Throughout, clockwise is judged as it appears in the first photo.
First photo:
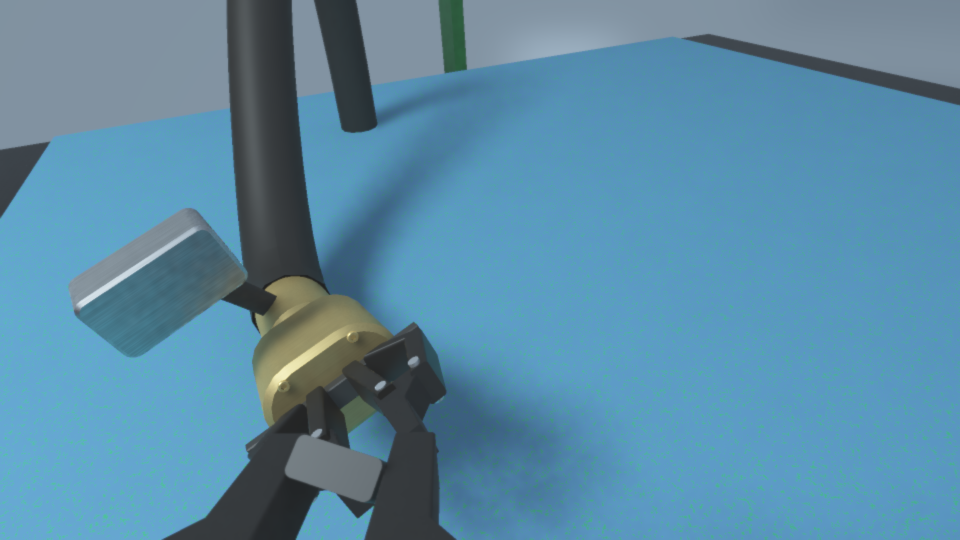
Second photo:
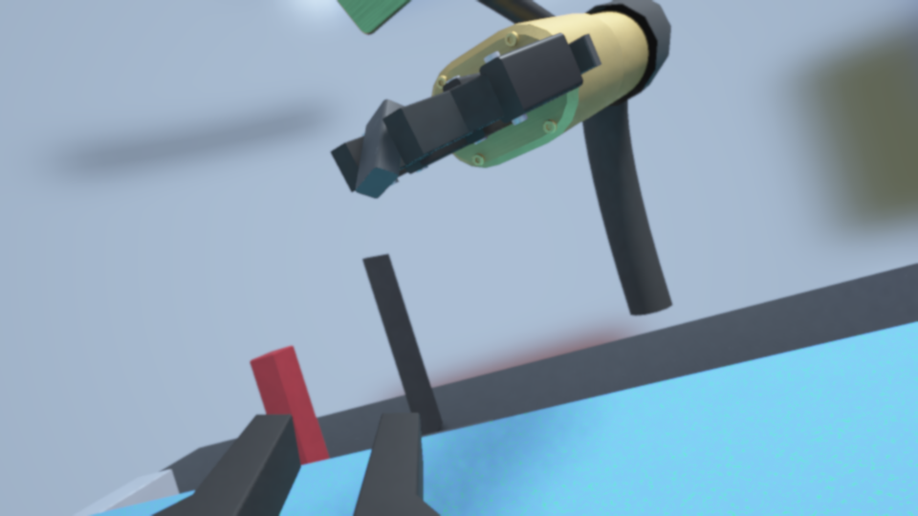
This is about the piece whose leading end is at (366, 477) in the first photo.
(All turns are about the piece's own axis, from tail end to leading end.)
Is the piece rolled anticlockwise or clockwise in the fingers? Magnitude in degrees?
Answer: 17° clockwise

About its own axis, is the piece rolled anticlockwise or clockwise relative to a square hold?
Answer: clockwise
